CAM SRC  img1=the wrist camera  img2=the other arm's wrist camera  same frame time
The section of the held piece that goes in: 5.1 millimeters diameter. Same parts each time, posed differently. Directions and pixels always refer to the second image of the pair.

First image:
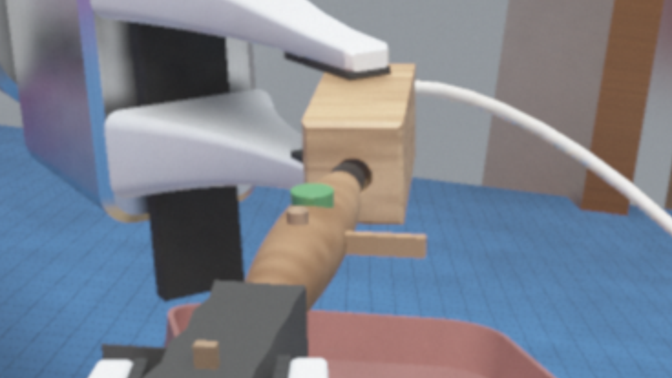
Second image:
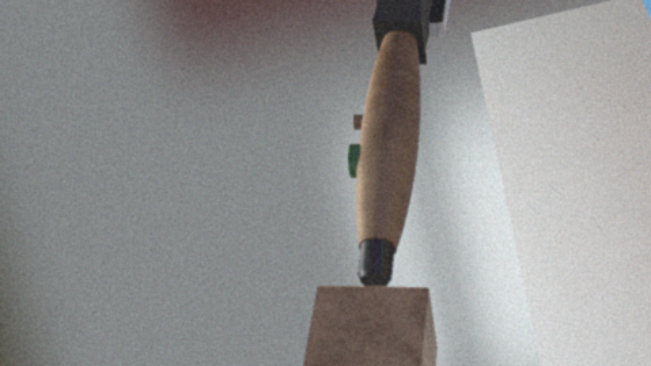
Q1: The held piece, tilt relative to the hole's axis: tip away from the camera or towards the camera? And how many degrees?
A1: 5° away

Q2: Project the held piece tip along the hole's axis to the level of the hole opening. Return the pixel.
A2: (369, 314)

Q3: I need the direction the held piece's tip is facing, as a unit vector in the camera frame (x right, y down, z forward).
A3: [-0.03, 0.88, -0.47]

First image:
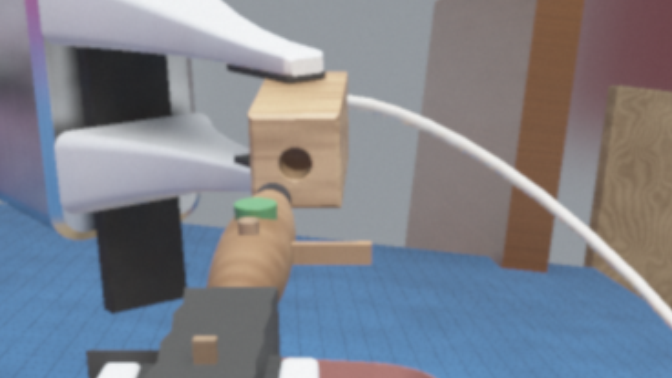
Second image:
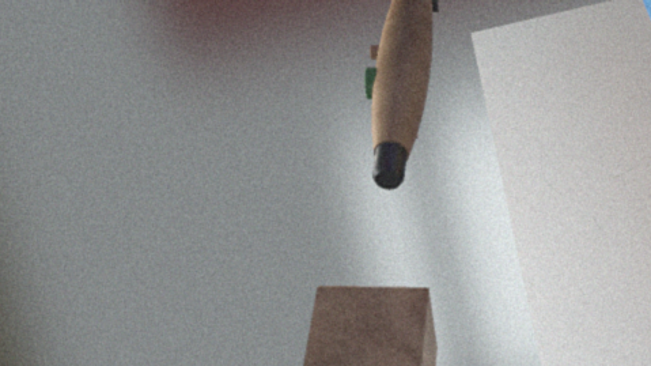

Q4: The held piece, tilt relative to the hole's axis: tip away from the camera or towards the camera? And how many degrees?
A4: 0°

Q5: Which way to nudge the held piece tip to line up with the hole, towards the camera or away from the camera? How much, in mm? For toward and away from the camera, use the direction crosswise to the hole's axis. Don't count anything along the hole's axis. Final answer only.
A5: 0.7 mm away

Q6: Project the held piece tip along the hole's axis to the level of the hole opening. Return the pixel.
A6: (369, 309)

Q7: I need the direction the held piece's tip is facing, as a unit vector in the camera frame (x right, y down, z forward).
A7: [-0.04, 0.83, -0.55]

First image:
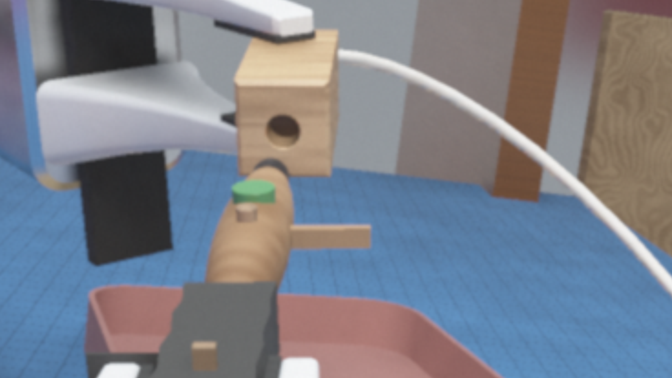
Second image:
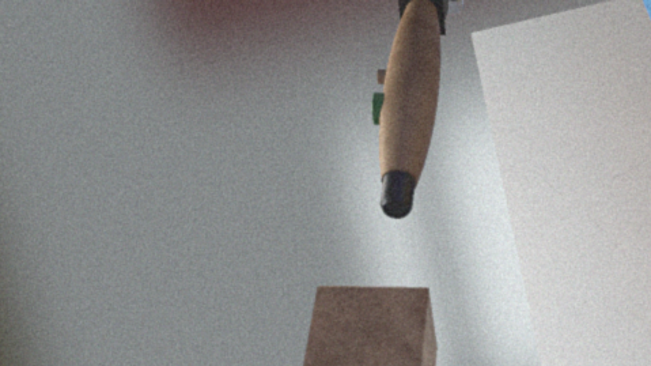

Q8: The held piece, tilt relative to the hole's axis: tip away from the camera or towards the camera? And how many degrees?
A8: 0°

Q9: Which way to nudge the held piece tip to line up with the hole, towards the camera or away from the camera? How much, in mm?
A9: 0.0 mm

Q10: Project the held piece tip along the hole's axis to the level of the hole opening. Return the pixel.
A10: (382, 314)

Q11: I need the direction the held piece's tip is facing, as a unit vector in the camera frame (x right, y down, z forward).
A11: [-0.04, 0.83, -0.55]
